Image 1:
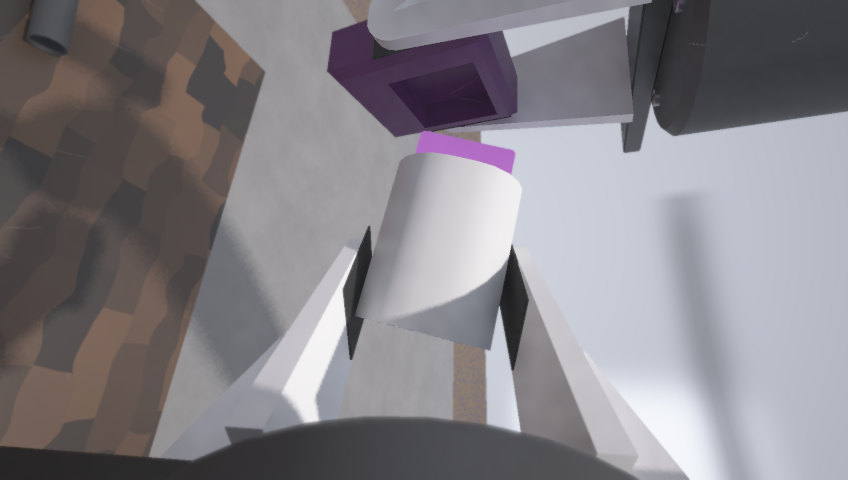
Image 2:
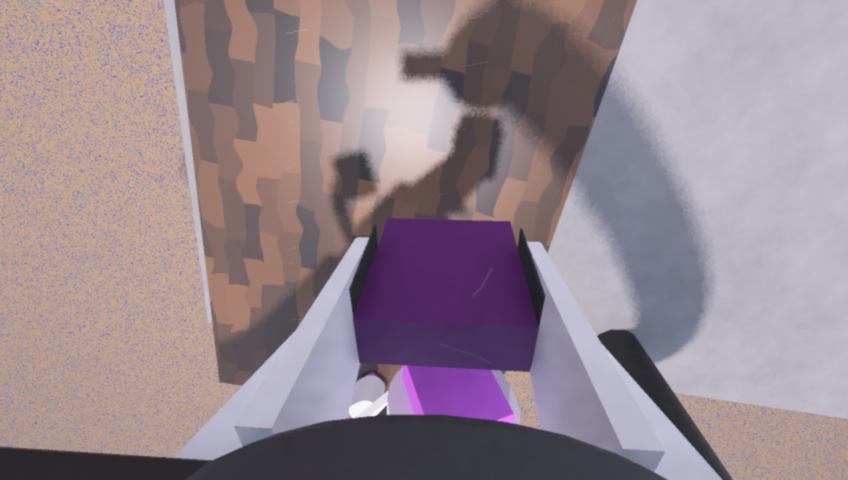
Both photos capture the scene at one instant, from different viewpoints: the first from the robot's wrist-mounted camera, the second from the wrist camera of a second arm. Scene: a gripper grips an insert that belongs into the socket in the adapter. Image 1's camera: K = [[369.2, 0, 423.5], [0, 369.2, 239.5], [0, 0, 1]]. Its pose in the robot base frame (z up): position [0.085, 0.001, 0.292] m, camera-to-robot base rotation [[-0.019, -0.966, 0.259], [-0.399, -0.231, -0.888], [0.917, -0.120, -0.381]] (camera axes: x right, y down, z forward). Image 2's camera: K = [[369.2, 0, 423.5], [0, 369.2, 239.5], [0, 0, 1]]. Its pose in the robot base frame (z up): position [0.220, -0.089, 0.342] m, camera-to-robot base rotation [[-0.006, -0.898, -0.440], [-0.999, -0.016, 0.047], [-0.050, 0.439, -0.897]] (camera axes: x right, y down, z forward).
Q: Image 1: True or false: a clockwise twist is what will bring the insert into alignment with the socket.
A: False

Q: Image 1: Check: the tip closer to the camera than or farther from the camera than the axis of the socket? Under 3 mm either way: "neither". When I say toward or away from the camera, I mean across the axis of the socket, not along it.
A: neither

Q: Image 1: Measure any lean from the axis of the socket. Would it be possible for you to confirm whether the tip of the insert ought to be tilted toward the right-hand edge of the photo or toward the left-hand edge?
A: It ought to be tilted toward the left-hand edge.

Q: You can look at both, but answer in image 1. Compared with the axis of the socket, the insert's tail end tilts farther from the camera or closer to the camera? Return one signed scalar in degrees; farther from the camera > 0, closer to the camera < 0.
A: -2

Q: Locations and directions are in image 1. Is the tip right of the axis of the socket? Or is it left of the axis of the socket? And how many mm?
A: Right, 6.4 mm

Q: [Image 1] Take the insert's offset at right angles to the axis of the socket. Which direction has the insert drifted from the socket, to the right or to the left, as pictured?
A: It has drifted to the right.
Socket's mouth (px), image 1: [445, 99]
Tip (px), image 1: [464, 161]
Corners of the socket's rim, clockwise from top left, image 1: [387, 84], [473, 62], [497, 114], [425, 128]
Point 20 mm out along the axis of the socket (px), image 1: [442, 160]
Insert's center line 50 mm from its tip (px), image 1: [422, 331]
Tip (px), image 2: [457, 387]
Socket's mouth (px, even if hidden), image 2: [451, 320]
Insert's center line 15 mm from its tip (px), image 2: [451, 410]
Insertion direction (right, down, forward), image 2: [-0.01, -0.86, -0.51]
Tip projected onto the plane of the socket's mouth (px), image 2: [460, 336]
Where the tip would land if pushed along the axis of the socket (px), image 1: [466, 100]
